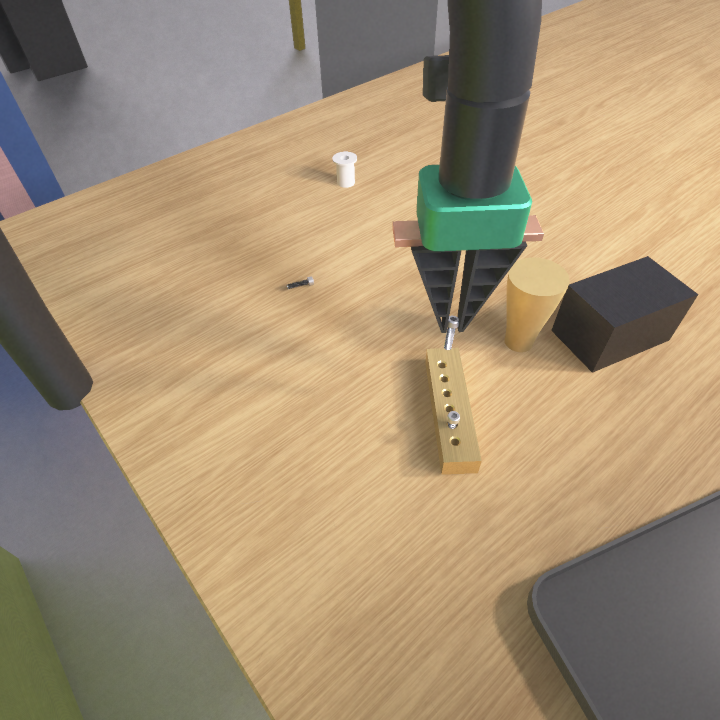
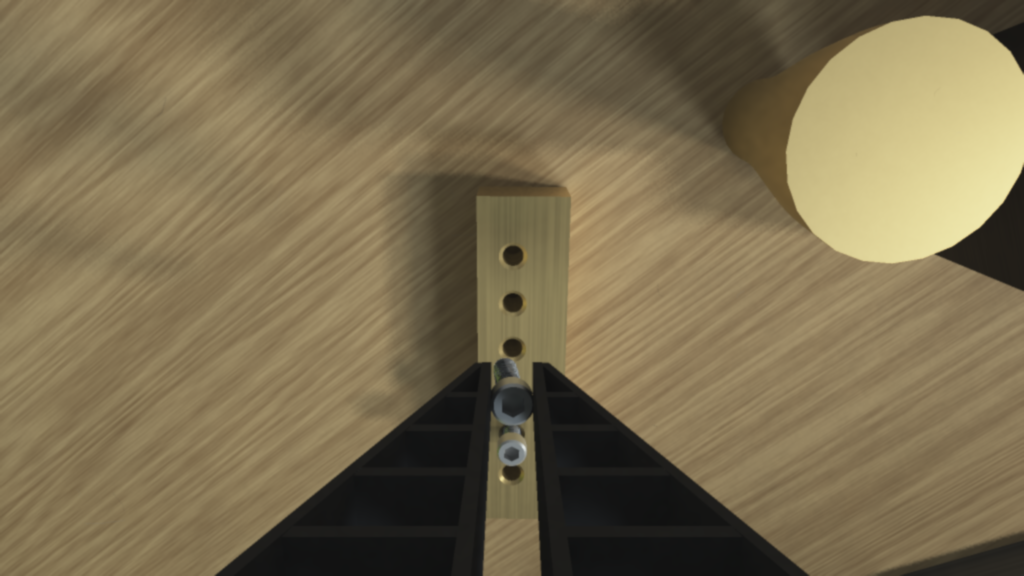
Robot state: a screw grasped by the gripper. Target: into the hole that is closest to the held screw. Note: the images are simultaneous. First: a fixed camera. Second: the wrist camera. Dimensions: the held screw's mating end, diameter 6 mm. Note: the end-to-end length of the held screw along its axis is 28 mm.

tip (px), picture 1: [447, 347]
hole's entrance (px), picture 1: [444, 378]
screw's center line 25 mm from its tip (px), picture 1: [452, 321]
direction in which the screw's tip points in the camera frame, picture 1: [-0.04, 0.75, 0.66]
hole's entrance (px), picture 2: [512, 304]
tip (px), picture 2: [504, 368]
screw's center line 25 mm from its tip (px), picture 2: [512, 401]
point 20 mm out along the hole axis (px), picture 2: [512, 327]
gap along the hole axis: 41.2 mm
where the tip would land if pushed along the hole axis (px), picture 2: [506, 313]
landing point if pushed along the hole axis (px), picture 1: [442, 381]

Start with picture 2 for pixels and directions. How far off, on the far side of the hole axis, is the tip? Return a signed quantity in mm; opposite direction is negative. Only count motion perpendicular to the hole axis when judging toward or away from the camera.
+3.0

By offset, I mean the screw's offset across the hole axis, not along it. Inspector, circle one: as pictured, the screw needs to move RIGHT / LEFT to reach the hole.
Right

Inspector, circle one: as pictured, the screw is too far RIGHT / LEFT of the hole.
Left

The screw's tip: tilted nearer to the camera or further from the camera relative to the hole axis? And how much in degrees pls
further, 8.3°

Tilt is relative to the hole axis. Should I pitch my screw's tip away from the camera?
No.

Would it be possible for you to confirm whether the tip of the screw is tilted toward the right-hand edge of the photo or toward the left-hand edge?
It is tilted toward the left-hand edge.

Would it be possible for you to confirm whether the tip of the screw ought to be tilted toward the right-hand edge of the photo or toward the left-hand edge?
It ought to be tilted toward the right-hand edge.

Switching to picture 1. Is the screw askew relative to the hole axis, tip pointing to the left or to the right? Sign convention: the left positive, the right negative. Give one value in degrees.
+1.9

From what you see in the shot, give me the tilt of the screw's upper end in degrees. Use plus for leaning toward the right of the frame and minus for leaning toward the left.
1.9°

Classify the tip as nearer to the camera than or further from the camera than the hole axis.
nearer

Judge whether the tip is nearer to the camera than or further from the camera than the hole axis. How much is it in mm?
nearer, 3.4 mm
